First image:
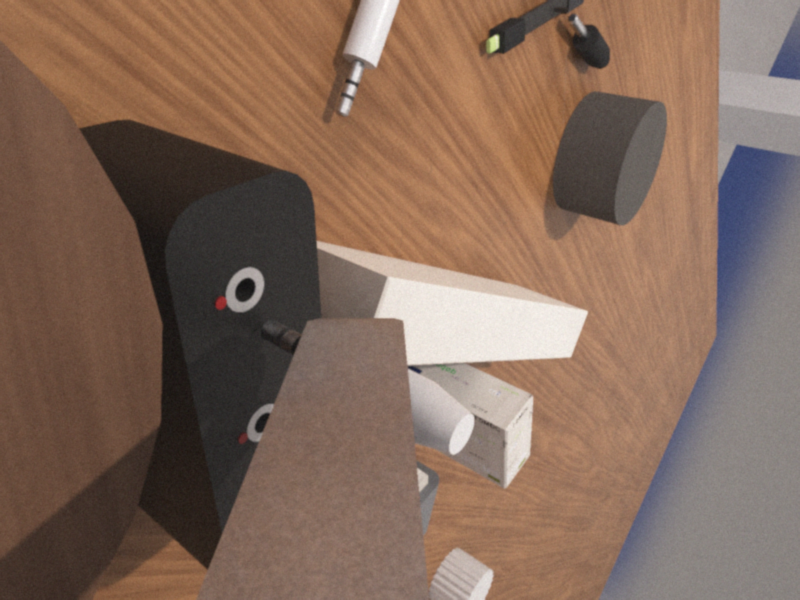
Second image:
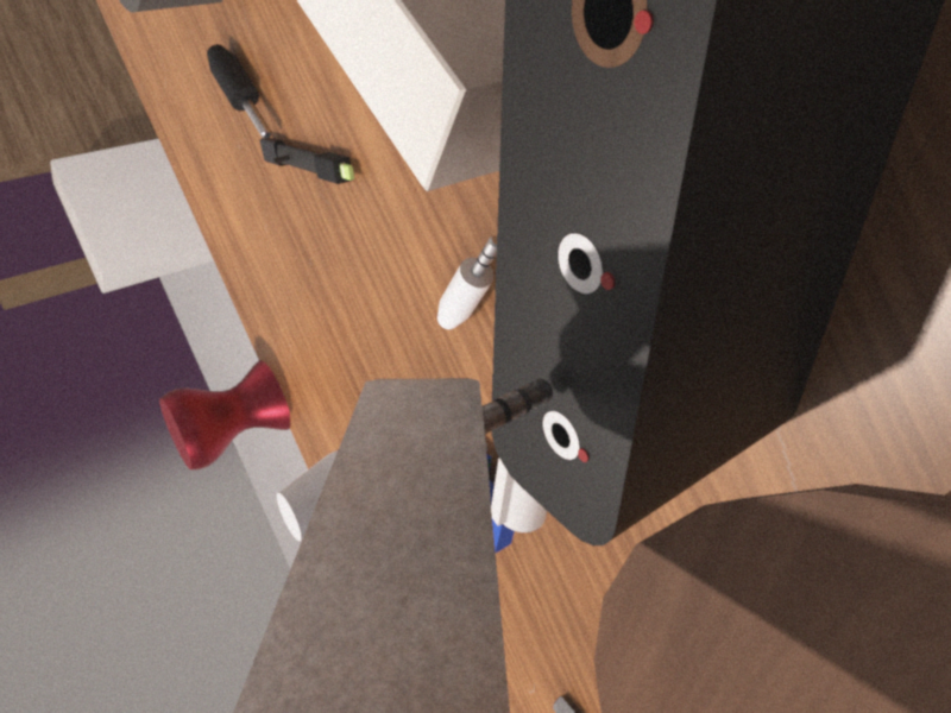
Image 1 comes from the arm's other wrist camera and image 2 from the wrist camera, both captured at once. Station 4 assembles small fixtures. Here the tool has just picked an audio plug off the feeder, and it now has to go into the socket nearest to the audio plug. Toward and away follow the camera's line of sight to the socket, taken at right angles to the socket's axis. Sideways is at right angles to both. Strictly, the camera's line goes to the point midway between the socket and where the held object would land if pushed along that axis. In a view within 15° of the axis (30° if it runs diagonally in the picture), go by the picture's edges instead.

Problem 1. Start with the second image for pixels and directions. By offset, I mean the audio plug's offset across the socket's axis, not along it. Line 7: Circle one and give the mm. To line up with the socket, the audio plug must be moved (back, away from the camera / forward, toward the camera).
Back, away from the camera, 5 mm
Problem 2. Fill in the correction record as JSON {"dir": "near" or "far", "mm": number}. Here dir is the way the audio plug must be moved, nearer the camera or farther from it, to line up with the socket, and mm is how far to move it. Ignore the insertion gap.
{"dir": "far", "mm": 5}
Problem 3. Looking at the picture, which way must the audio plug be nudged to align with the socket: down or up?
Down
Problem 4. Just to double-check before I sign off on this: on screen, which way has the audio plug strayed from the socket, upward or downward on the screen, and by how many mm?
Upward, 7 mm
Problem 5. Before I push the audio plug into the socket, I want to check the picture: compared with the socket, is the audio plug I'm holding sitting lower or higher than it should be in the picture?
higher
